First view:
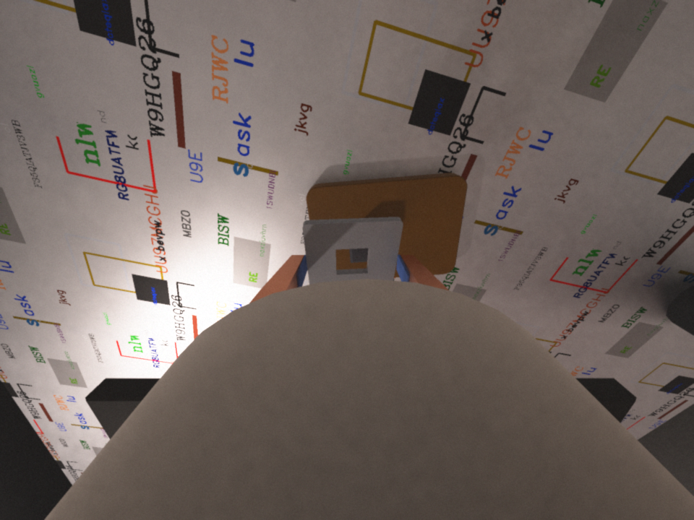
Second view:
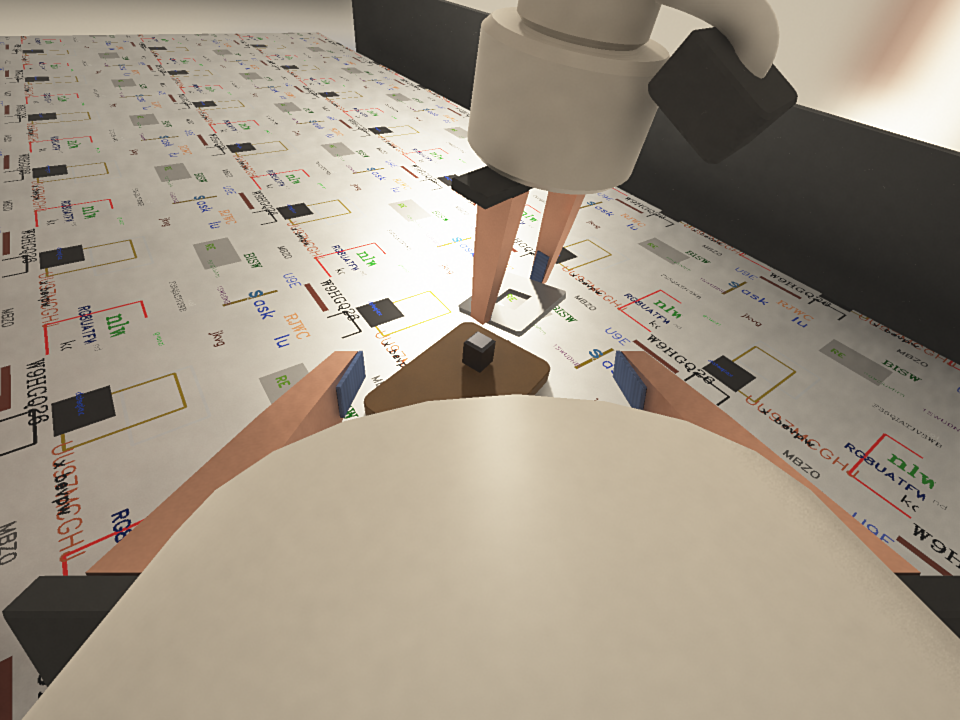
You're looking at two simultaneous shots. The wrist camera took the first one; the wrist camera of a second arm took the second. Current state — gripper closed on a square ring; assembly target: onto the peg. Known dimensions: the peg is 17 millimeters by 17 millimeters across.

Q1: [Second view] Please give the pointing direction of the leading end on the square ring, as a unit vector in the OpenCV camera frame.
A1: [0.11, 0.75, 0.65]
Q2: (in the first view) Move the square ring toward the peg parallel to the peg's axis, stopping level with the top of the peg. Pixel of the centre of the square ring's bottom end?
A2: (350, 232)
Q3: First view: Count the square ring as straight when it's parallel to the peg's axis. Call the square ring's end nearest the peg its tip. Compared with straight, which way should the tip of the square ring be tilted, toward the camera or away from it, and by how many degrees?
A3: Away from the camera, 11°
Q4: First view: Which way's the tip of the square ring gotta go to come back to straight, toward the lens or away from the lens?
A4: Away
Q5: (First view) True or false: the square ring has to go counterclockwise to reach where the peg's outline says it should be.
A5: True.
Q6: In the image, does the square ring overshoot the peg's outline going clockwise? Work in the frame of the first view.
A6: Yes.
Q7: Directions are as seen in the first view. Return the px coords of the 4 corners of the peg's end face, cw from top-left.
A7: (351, 246), (369, 245), (369, 260), (352, 261)
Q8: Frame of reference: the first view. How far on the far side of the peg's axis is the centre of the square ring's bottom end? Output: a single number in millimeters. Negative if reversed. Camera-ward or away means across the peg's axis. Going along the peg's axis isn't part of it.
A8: -18.1
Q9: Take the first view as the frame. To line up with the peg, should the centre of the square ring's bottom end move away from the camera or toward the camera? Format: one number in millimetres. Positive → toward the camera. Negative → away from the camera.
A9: -18.1
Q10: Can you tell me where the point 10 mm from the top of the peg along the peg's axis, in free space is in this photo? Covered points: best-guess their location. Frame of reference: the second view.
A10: (481, 329)
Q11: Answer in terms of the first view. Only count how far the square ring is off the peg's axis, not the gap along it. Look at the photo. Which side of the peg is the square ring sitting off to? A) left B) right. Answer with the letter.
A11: A
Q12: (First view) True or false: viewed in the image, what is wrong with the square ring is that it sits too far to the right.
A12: False
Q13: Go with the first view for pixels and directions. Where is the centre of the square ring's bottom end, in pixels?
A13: (351, 257)
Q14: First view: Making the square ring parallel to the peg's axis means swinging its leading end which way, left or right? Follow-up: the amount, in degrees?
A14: Right, 4 degrees
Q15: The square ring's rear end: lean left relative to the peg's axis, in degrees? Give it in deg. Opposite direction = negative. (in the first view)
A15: -4
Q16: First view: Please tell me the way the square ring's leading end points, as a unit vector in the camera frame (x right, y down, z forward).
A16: [-0.09, -0.63, 0.77]
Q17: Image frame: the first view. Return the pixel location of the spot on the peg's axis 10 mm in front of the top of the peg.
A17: (361, 260)
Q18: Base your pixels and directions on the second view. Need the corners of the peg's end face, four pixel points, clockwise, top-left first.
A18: (467, 340), (478, 331), (492, 339), (481, 348)
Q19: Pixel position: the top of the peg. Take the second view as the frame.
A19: (480, 339)
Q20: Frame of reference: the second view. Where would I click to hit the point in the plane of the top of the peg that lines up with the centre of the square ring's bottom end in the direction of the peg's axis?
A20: (505, 346)
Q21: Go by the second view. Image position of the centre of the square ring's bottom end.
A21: (512, 304)
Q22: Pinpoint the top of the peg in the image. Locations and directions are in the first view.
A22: (360, 253)
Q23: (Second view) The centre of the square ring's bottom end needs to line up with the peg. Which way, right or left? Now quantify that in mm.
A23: Left, 18.8 mm
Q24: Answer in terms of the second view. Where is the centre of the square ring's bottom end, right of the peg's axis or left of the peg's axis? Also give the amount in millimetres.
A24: Right, 18.8 mm
